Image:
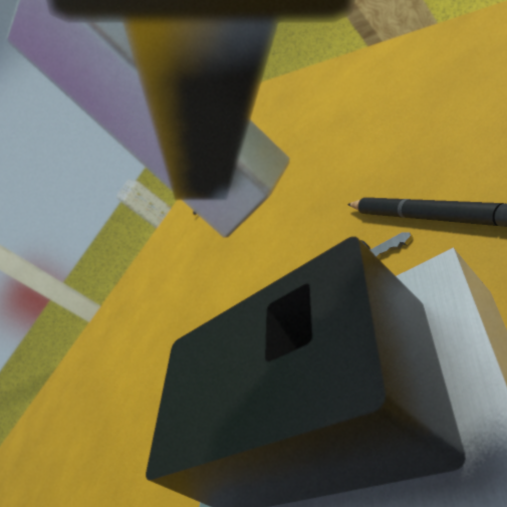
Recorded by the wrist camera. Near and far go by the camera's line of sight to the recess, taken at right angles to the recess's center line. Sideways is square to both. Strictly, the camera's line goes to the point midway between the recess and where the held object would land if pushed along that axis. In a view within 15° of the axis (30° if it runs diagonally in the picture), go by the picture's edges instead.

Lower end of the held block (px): [259, 199]
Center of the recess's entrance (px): [287, 321]
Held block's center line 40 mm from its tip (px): [113, 62]
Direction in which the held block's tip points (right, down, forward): [0.75, 0.65, 0.15]
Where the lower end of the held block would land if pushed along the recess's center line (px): [352, 284]
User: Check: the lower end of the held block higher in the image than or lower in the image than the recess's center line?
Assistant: Higher
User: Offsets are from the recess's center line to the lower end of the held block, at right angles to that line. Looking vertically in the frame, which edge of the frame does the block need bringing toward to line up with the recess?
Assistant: The bottom edge
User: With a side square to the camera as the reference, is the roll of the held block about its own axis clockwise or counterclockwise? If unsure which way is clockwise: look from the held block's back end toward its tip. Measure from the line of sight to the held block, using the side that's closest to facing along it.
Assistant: Clockwise
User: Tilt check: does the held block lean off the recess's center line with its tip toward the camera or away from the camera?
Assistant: Toward
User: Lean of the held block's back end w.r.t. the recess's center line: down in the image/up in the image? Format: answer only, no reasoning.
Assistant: Up
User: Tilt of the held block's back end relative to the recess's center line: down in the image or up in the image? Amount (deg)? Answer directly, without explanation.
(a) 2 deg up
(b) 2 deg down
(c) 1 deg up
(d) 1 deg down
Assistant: a
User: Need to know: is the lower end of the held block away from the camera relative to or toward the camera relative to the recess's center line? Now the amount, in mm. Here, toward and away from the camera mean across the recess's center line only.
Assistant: Toward, 9.5 mm
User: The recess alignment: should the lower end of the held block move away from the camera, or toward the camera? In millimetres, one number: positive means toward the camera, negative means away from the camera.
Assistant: -9.5
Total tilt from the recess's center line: 19 deg
